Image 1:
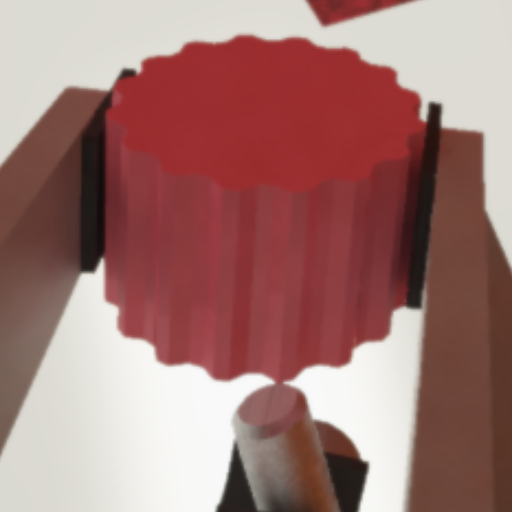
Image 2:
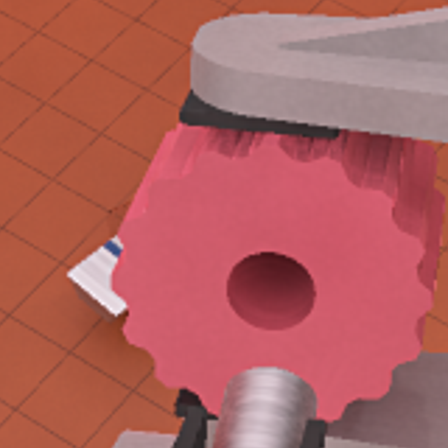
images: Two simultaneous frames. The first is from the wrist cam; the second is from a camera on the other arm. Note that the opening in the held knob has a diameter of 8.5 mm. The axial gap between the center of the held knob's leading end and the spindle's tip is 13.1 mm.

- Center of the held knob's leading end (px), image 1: (258,281)
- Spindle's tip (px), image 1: (267,403)
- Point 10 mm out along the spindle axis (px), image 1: (243,323)
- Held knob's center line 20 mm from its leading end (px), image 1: (269,106)
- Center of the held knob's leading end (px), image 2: (271,291)
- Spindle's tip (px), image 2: (273,389)
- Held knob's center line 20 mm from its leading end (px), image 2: (299,196)
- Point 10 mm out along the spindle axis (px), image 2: (289,304)
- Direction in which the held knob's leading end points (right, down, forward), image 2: [-0.05, 0.41, -0.91]
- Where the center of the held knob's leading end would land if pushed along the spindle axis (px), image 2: (248,401)
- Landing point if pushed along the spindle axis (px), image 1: (288,386)
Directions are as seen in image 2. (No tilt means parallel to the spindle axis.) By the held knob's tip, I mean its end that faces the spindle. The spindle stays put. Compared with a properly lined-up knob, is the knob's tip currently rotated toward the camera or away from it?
The tip is rotated 17° toward the camera.
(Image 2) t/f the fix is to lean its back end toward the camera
true
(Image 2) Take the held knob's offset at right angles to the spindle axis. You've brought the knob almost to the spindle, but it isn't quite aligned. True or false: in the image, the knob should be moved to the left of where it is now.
False
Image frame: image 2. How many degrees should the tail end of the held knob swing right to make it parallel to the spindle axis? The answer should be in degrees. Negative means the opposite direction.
-2
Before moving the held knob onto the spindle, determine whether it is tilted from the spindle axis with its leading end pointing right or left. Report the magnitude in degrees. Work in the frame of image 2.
Left, 2°
